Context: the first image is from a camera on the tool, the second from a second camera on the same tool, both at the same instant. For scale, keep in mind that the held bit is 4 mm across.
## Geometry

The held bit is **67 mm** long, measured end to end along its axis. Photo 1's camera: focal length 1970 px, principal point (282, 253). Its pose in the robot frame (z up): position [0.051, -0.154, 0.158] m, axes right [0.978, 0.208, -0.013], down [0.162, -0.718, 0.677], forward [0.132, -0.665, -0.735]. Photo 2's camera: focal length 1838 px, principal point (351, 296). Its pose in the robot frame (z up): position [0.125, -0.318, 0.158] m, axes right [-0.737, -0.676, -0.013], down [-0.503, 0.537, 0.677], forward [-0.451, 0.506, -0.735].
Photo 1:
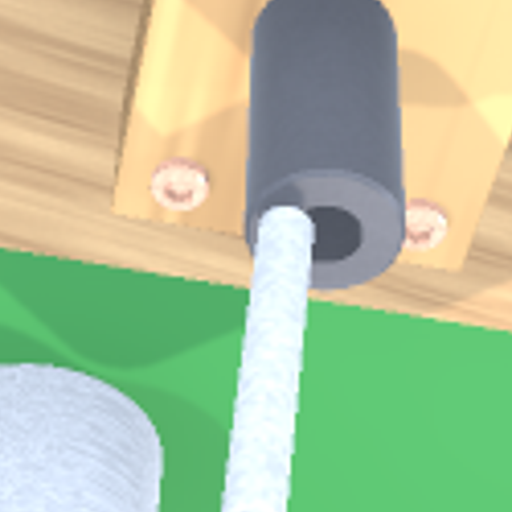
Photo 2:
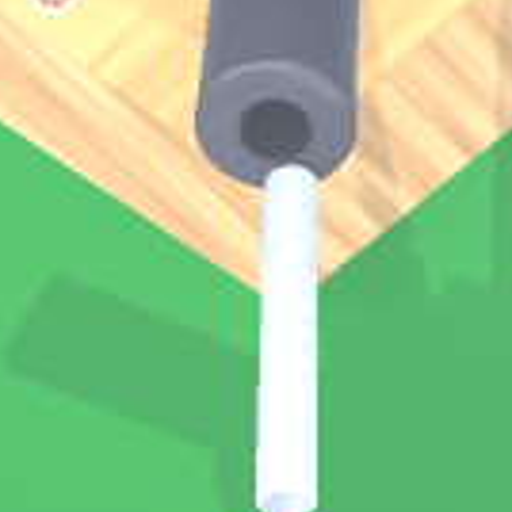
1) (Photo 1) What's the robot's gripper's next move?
Swing the held bit's back end 3 deg to the right and 3 deg away from the viewer, pivoting on its leading end. Shift the held bit 2.9 mm to the right and 2.5 mm away from the viewer. Then guide it straight in.
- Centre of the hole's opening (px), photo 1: (325, 234)
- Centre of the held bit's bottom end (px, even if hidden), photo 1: (286, 224)
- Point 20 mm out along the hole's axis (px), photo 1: (326, 434)
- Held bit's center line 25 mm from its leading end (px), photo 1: (258, 469)
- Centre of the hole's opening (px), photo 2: (275, 130)
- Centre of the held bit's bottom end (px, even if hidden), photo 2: (291, 181)
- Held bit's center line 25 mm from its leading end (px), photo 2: (287, 442)
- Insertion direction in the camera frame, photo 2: [0.01, -0.68, 0.74]
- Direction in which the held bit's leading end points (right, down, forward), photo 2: [-0.01, -0.73, 0.68]
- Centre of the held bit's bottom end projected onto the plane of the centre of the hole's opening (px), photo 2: (292, 168)
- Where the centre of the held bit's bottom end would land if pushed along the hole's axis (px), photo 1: (287, 209)
